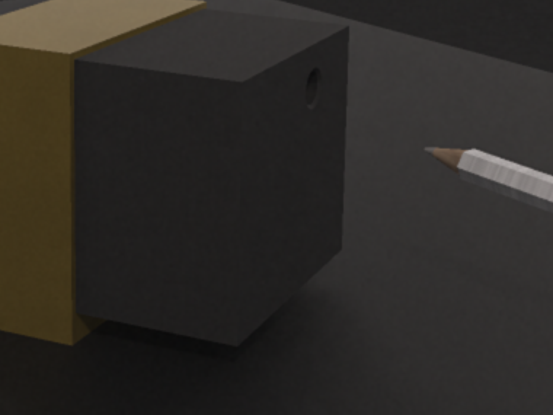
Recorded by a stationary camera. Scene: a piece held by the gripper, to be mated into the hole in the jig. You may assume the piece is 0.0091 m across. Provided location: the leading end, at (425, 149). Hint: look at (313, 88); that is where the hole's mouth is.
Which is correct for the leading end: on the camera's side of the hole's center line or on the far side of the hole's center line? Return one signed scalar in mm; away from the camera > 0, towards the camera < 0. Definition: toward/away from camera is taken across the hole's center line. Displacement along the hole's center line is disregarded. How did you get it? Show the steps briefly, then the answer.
Leading end at (425, 149), hole at (313, 88)
Gap along the axis ≈ 28.8 mm
Pushed straight in, it lands at (331, 135)
Its miss has a component of 23.7 px away from the camera
Scale that way ≈ 1.24 px/mm
Offset = 23.7 / 1.24 = 19.1 mm
Final answer: +19.1
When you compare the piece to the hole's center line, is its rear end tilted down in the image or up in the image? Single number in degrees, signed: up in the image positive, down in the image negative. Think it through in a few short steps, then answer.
Leading end at (425, 149)
30 mm back along its center line: (510, 179)
If it were straight, that would be at (529, 164)
The difference has a component of 17.1 px down in the image
At about 3.69 px/mm, that's 17.1 / 3.69 = 4.6 mm
Its rear end leans asin(4.6 / 30) = 9° that way, so its leading end points up in the image
Final answer: -9
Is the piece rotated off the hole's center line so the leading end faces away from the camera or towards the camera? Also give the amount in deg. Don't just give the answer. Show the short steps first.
If it were straight, the piece would be seen about 74° from end-on
It's seen about 54° from end-on
Its rear end leans 74 - 54 = 20° towards the camera, so its leading end points away from the camera
Final answer: away, 20 degrees
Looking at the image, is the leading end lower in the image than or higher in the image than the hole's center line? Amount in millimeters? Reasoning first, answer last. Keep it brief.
Leading end at (425, 149), hole at (313, 88)
Gap along the axis ≈ 28.8 mm
Pushed straight in, it lands at (331, 135)
Its miss has a component of 44.3 px down in the image
Scale that way ≈ 3.53 px/mm
Offset = 44.3 / 3.53 = 12.5 mm
Final answer: lower, 12.5 mm
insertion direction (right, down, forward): [-0.93, -0.10, 0.35]
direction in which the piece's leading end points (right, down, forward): [-0.72, -0.20, 0.66]
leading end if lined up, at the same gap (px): (411, 101)
